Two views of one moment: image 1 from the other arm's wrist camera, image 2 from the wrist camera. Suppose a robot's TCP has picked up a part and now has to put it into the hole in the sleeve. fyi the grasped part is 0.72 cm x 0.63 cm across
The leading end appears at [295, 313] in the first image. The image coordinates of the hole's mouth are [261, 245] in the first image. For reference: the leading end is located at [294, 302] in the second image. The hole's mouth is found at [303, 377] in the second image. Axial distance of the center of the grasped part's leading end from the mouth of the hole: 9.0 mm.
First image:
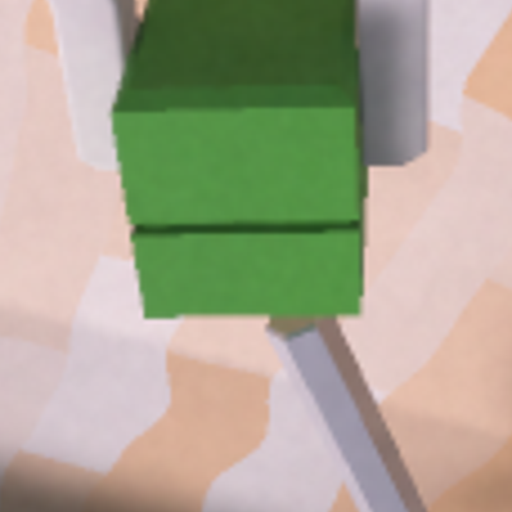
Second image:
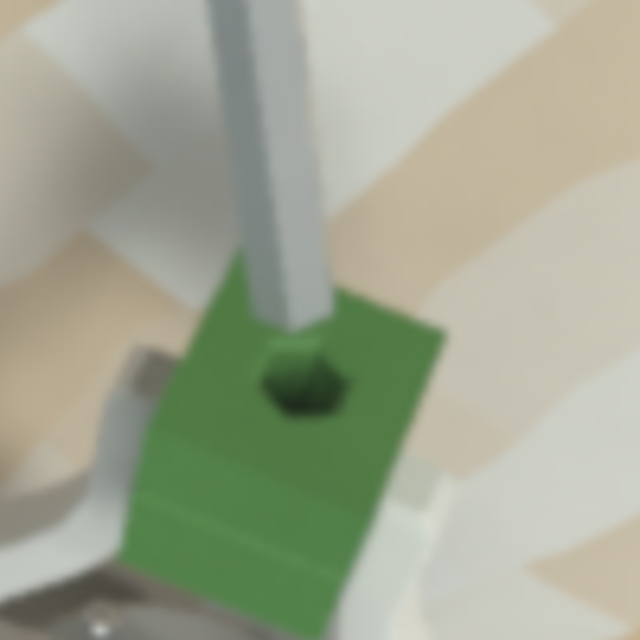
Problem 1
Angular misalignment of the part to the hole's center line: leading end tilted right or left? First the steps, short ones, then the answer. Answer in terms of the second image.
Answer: Leading end at [294, 302]
20 mm back along its center line: [269, 118]
If it were straight, that would be at [346, 142]
The difference has a component of 80.5 px left
At about 13.51 px/mm, that's 80.5 / 13.51 = 6.0 mm
Its back end leans asin(6.0 / 20) = 17° that way, so its leading end points right
So: Right
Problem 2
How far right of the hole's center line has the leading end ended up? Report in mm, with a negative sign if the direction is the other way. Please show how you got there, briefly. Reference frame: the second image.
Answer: Leading end at [294, 302], hole at [303, 377]
Gap along the axis ≈ 9.0 mm
Pushed straight in, it lands at [273, 364]
Its miss has a component of 32.2 px left
Scale that way ≈ 11.77 px/mm
Offset = 32.2 / 11.77 = 2.7 mm
So: -2.7
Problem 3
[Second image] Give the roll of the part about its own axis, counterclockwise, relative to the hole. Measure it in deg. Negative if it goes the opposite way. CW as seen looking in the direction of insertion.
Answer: 18
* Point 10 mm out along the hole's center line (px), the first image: [269, 321]
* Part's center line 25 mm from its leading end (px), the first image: [373, 471]
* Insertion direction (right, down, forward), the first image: [0.00, -0.65, -0.76]
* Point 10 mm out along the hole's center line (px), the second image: [327, 308]
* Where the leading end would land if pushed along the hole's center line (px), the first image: [289, 244]
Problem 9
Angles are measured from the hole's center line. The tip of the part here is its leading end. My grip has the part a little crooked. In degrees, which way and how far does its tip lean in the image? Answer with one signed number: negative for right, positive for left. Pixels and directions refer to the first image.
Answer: 17°
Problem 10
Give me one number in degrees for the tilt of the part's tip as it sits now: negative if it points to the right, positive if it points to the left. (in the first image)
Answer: +17°
